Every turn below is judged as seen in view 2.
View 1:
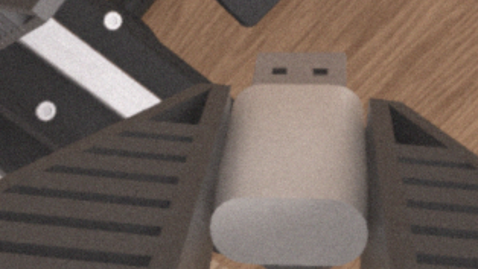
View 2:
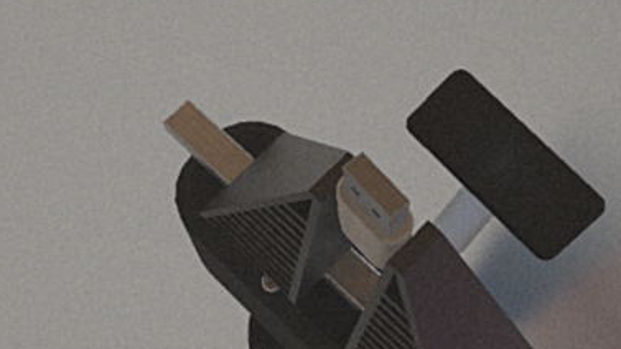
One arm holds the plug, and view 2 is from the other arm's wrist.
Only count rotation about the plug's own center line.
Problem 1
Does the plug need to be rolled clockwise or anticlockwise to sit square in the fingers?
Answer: anticlockwise
